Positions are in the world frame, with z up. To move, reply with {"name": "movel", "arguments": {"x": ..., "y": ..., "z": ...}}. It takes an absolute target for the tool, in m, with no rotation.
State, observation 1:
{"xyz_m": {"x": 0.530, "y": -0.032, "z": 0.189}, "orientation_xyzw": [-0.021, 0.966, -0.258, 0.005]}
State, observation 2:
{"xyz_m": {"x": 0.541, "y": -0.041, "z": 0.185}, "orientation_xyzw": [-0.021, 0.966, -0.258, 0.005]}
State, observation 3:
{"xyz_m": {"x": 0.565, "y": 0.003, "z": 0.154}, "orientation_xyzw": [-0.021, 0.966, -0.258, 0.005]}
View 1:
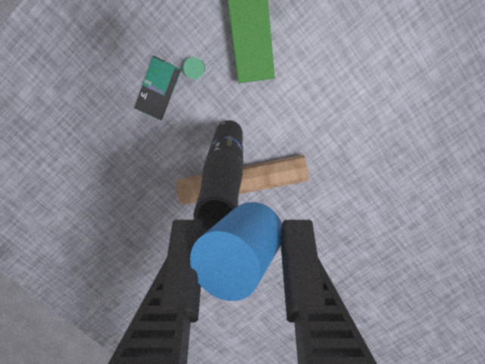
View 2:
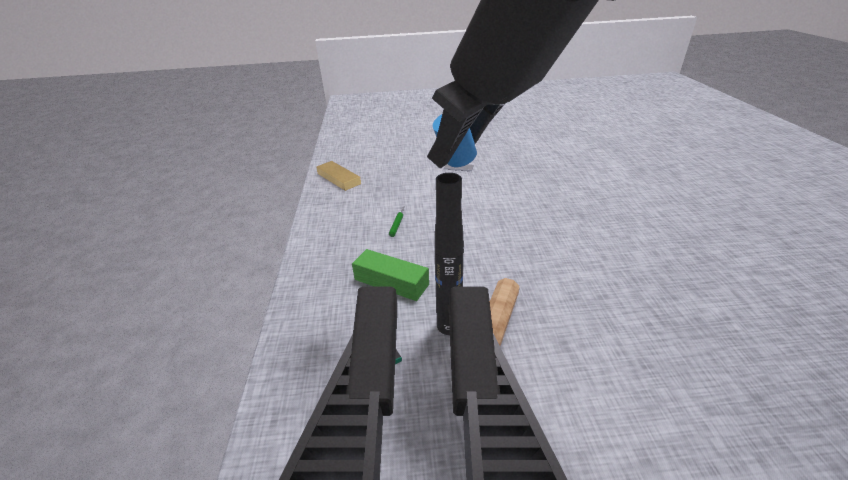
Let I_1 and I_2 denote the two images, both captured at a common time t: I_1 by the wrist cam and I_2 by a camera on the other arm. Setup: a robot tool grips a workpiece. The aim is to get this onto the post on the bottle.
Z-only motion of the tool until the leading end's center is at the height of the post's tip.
{"name": "movel", "arguments": {"x": 0.565, "y": 0.003, "z": 0.145}}
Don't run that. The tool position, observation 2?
{"x": 0.541, "y": -0.041, "z": 0.185}
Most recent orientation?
[-0.021, 0.966, -0.258, 0.005]
